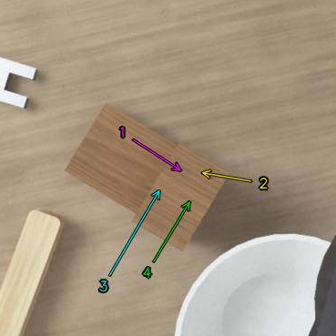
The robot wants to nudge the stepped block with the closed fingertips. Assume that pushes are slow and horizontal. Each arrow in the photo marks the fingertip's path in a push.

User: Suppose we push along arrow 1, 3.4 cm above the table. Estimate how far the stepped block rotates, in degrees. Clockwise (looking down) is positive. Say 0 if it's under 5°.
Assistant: 10
